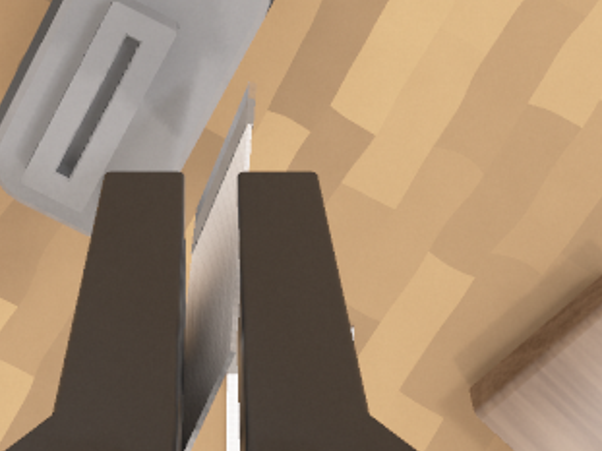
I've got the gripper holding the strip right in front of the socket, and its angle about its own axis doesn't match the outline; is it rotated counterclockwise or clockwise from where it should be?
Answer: It's rotated 8° counterclockwise from where it should be.
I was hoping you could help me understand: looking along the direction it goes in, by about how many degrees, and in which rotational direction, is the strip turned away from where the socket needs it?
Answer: 8° counterclockwise
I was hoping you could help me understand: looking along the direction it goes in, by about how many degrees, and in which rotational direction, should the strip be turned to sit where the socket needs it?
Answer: 8° clockwise
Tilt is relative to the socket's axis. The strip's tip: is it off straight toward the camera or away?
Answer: Toward, by 12°.
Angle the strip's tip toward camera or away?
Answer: away
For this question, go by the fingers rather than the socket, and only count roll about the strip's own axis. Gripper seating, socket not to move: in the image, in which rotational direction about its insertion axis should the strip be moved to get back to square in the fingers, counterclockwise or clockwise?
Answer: Counterclockwise
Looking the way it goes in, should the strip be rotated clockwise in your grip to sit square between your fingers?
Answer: No
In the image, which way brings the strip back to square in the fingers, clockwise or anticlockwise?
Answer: anticlockwise
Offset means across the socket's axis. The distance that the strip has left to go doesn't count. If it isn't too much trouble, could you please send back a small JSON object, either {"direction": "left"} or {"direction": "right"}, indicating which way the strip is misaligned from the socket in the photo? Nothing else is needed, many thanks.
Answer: {"direction": "right"}
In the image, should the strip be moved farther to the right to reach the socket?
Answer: No
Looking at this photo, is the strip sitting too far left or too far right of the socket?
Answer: It's sitting too far right.
